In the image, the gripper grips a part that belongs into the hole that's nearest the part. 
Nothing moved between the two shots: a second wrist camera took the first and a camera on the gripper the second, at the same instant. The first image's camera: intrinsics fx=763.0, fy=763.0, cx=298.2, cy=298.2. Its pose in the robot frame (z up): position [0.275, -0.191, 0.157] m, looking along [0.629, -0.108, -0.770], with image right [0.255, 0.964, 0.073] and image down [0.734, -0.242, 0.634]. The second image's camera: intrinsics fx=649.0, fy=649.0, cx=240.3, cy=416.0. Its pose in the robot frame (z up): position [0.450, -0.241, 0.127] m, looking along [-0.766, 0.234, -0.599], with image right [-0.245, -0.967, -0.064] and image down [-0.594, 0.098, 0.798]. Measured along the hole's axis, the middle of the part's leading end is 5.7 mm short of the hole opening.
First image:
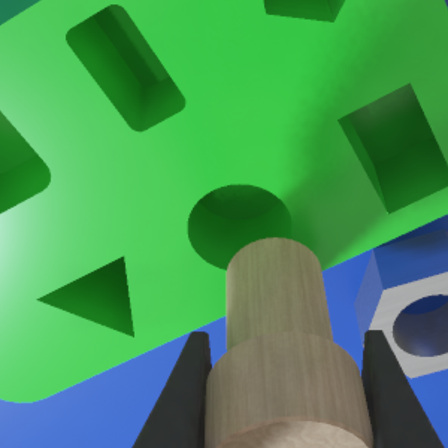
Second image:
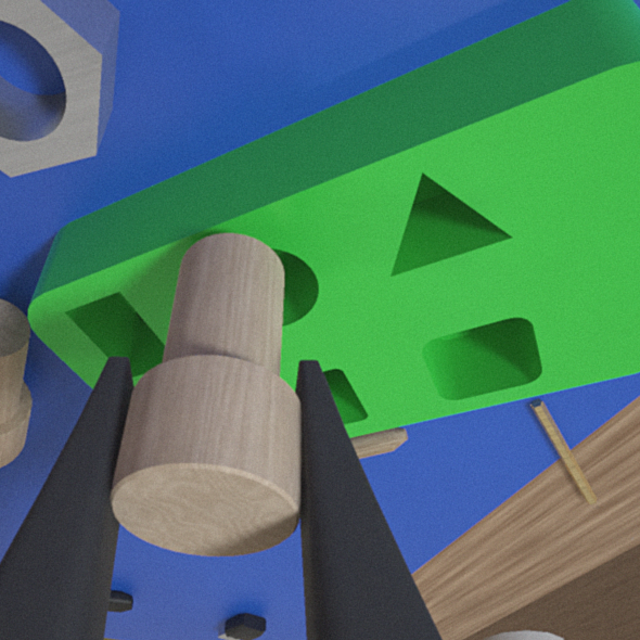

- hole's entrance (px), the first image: (240, 229)
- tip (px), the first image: (274, 277)
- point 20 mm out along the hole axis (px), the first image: (241, 289)
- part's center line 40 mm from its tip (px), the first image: (286, 420)
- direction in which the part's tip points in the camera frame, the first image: [-0.08, -0.63, 0.77]
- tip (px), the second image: (232, 276)
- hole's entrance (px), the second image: (265, 290)
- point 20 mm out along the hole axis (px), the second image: (261, 362)
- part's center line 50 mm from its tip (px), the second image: (205, 505)
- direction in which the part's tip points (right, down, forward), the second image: [0.07, -0.80, 0.59]
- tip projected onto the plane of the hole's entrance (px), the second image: (234, 256)
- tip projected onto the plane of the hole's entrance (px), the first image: (272, 261)
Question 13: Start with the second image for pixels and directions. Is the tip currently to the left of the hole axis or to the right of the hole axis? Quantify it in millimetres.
left, 7.0 mm
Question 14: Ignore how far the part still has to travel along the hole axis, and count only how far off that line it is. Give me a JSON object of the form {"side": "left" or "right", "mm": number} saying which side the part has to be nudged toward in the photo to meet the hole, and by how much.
{"side": "right", "mm": 7.0}
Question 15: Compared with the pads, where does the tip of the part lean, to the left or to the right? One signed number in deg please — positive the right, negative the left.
+3.5
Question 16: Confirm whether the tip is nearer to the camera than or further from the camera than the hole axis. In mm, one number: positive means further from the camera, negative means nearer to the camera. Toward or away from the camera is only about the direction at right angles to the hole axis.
-8.1
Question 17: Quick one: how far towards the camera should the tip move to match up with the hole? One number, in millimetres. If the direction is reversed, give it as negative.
-8.1
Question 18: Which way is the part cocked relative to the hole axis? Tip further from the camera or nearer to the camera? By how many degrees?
nearer, 0.3 deg
